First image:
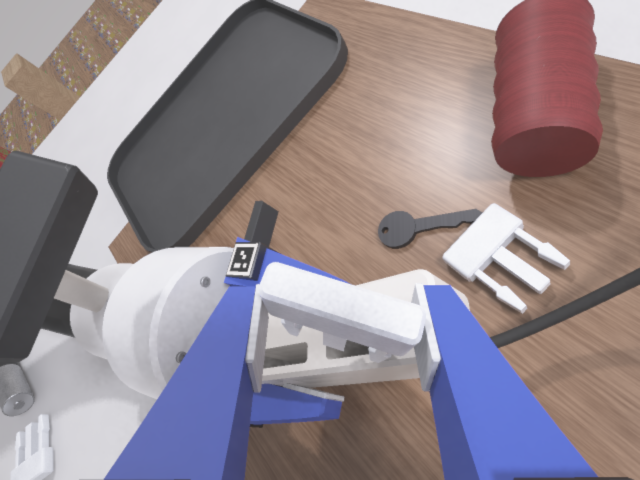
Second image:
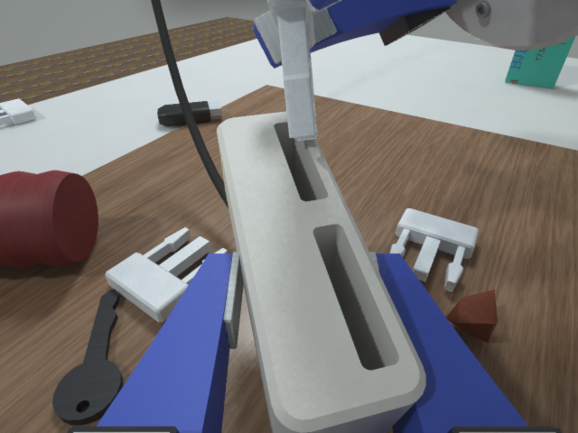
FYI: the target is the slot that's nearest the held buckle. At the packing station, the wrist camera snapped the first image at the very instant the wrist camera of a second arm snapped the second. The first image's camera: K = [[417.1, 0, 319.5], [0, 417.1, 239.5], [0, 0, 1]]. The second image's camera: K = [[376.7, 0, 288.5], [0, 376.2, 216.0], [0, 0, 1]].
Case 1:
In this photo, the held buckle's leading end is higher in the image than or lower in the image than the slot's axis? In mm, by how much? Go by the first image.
Lower, 1.9 mm

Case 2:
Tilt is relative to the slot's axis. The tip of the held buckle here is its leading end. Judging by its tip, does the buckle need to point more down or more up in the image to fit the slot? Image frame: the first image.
up

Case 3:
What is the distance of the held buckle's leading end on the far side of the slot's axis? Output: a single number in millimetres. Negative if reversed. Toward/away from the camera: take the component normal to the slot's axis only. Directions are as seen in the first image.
4.4

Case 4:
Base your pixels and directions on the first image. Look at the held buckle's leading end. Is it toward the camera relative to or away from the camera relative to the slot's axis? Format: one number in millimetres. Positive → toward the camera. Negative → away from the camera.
-4.4

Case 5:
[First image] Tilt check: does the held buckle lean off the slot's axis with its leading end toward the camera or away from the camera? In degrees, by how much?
Away, 39°

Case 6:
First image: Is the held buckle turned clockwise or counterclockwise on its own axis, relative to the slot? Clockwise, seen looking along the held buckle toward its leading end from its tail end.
Clockwise

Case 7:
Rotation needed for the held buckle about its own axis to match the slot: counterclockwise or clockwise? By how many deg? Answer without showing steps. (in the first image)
Counterclockwise, 17°

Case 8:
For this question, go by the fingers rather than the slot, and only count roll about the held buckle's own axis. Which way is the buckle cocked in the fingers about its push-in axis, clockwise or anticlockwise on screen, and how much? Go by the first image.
clockwise, 18°

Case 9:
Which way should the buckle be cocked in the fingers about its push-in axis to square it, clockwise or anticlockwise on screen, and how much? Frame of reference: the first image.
anticlockwise, 18°
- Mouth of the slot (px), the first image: (367, 342)
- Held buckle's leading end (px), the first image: (335, 339)
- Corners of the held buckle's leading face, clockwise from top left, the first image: (294, 316), (384, 344), (379, 363), (288, 333)
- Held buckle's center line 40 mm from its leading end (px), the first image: (340, 303)
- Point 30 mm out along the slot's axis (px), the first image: (302, 321)
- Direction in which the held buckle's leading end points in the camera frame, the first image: [0.01, 0.41, 0.91]
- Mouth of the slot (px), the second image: (298, 157)
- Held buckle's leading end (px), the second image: (305, 138)
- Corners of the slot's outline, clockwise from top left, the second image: (272, 123), (295, 120), (329, 197), (301, 202)
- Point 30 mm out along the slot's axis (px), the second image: (304, 50)
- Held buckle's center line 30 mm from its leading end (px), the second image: (293, 9)
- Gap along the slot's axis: 9.9 mm
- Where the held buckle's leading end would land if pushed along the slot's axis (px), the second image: (303, 168)
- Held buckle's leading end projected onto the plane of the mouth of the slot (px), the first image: (355, 345)

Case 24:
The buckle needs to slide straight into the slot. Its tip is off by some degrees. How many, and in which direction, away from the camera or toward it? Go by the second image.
39 degrees, toward the camera.

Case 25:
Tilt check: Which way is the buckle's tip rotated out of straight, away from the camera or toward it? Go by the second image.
The tip is rotated 39° toward the camera.
